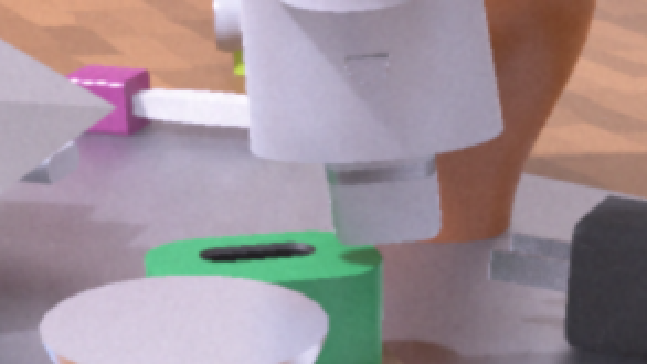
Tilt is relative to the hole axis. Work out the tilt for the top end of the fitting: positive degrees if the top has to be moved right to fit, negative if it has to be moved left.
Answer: +7°
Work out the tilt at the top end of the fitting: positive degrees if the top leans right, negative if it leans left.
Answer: -7°
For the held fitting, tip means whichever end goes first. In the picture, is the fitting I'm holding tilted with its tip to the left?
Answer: No
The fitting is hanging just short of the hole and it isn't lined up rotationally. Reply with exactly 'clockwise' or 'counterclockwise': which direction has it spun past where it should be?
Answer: clockwise
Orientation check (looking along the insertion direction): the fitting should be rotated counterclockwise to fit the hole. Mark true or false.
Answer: True
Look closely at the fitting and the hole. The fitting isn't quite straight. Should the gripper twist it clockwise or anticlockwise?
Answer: anticlockwise
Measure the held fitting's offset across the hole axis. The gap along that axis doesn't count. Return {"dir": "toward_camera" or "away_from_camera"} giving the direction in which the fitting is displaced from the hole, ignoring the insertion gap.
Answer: {"dir": "toward_camera"}
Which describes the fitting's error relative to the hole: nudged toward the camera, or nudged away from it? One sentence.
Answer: It's nudged toward the camera.
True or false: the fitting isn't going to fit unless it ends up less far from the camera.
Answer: False
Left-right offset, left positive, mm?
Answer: -23.5 mm
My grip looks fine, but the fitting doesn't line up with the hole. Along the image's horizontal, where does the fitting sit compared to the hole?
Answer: To the right of it.
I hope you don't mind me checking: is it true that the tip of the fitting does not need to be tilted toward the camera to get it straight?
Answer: No
